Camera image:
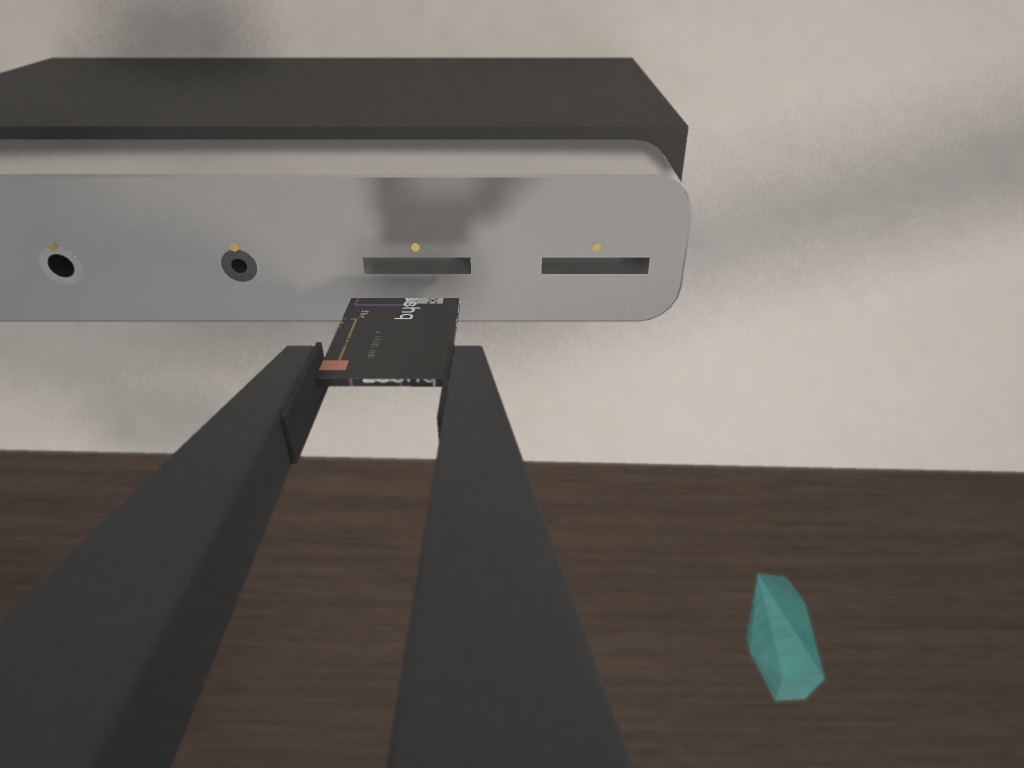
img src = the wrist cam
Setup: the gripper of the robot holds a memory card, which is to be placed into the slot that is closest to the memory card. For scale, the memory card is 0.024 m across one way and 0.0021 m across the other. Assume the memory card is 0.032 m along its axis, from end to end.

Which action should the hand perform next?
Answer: It's lined up and straight, so guide it straight in.
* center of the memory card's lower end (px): (406, 301)
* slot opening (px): (417, 265)
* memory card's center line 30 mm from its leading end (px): (383, 376)
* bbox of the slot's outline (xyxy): [362, 257, 471, 273]
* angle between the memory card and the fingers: 0 degrees
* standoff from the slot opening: 18 mm
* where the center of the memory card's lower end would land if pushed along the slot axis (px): (416, 267)
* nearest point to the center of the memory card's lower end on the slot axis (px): (407, 300)
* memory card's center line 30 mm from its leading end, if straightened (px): (383, 376)
